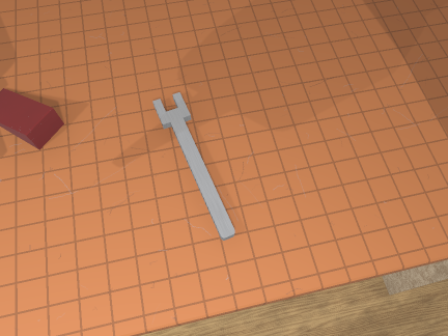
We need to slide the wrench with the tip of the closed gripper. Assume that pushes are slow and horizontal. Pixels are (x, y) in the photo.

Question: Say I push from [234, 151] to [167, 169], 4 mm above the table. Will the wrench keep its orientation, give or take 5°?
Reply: No
